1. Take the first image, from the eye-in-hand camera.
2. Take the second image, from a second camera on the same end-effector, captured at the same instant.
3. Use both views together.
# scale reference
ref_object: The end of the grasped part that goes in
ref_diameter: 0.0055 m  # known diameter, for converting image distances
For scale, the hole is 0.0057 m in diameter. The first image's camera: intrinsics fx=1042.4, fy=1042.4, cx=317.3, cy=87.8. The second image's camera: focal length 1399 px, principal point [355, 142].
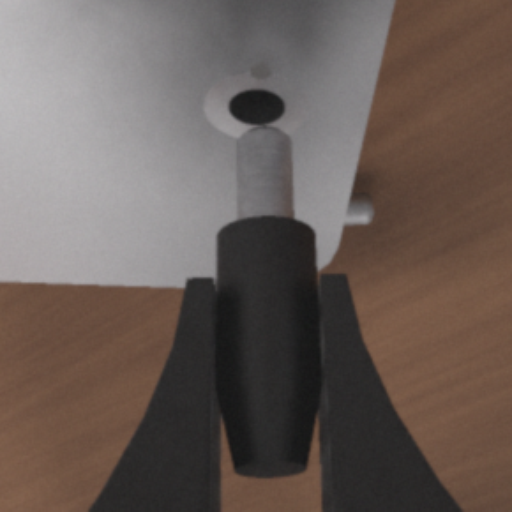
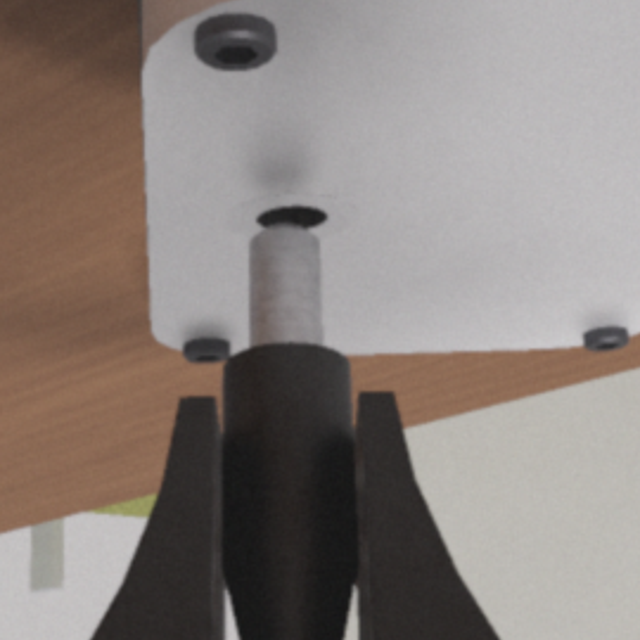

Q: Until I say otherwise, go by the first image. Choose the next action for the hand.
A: Swing the grasped part's rear end 8° to the near side, pivoting on its tip. Move the grasped part 1 mm left and 2 mm to the near side. Then slide it straight in.
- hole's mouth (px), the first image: [256, 107]
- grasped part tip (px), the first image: [264, 135]
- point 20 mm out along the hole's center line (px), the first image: [253, 284]
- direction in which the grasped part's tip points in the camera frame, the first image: [-0.04, -0.85, 0.53]
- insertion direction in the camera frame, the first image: [-0.02, -0.76, 0.65]
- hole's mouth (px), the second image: [292, 218]
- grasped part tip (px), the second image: [284, 235]
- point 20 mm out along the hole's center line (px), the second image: [304, 473]
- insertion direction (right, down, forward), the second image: [-0.06, -0.91, 0.40]
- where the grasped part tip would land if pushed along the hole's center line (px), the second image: [282, 210]
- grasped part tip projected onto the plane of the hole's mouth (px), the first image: [264, 119]
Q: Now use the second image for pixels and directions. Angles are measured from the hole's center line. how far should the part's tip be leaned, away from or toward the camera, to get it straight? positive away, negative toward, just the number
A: -8°
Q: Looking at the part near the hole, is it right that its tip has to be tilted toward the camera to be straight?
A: Yes
